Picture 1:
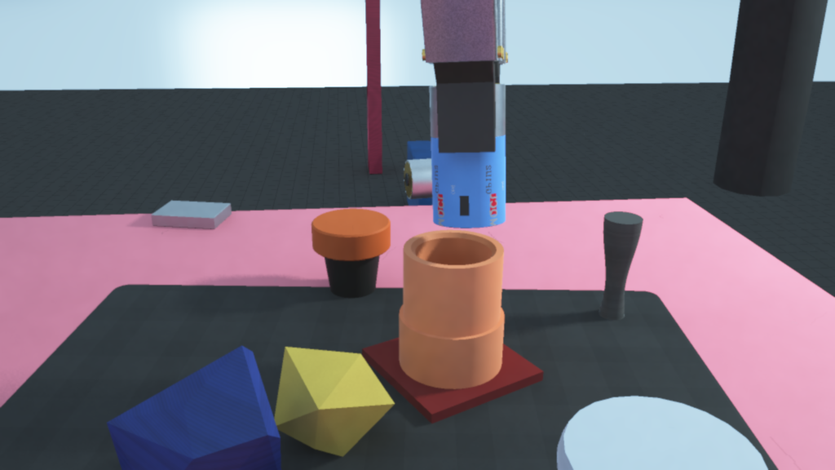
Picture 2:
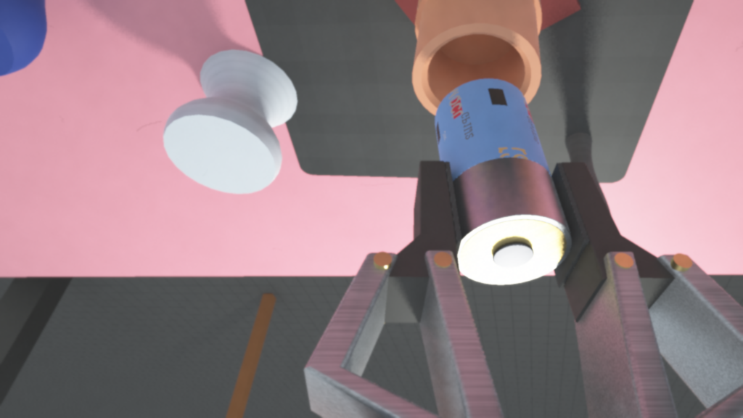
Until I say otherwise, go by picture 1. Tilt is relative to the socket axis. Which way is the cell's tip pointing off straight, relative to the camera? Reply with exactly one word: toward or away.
toward
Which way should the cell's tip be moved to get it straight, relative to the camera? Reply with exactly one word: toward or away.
away
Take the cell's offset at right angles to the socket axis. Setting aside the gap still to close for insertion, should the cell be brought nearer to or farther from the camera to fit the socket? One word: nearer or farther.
nearer
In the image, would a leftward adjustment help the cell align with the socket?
Yes
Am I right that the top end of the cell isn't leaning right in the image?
Yes
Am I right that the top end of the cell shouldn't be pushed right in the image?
No
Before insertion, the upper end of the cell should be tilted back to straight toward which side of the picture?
Right
